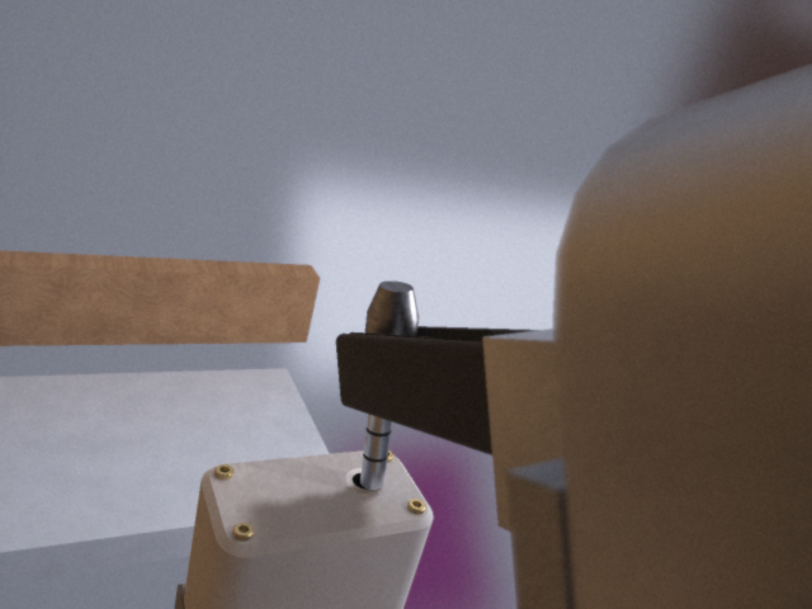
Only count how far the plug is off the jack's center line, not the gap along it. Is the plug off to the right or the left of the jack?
It's off to the right.

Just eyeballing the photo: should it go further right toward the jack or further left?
It should go further left.

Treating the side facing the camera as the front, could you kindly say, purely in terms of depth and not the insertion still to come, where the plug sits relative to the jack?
In front of it

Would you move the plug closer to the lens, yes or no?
No

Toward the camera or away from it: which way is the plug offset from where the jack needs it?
Toward

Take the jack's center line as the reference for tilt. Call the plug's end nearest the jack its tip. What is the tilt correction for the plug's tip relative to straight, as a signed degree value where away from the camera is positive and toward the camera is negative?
+4°

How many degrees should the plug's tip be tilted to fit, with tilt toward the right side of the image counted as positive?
-7°

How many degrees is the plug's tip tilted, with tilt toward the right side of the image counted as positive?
7°

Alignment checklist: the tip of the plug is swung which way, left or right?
right
